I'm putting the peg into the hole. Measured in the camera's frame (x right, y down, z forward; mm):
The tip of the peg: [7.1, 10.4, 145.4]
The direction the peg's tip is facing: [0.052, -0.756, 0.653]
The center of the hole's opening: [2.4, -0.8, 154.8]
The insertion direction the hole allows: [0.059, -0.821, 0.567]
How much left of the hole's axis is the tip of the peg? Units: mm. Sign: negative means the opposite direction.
-6
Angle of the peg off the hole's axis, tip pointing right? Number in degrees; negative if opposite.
0
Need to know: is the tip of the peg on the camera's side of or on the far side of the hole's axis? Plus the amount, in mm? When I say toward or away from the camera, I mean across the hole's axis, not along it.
1 mm to the camera's side
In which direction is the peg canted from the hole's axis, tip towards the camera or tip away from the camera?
Away
